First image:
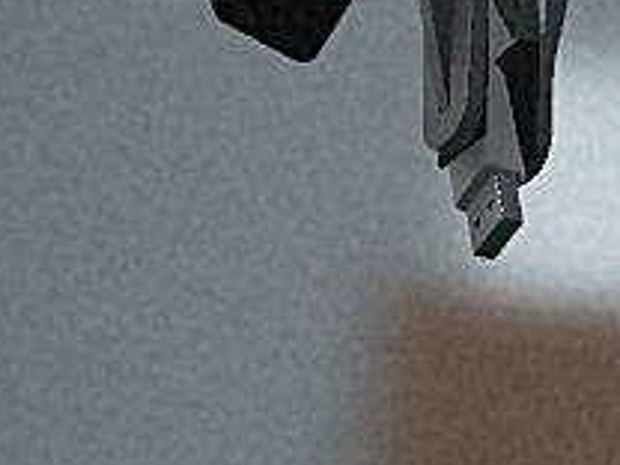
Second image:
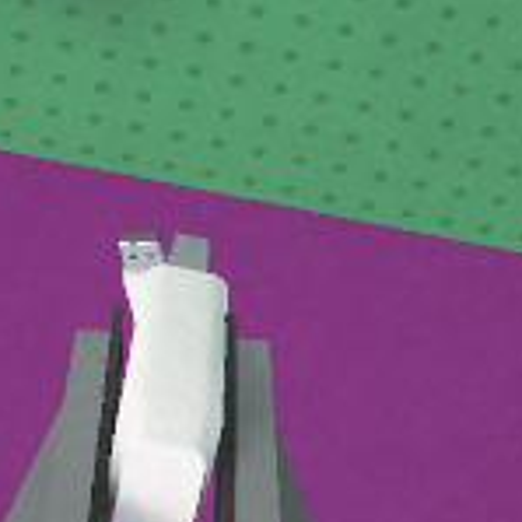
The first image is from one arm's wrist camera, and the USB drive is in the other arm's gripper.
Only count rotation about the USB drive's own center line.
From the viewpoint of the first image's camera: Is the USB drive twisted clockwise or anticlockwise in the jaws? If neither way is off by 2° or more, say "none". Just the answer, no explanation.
Anticlockwise
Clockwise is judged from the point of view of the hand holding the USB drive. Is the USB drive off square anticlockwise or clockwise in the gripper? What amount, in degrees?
Clockwise, 7°
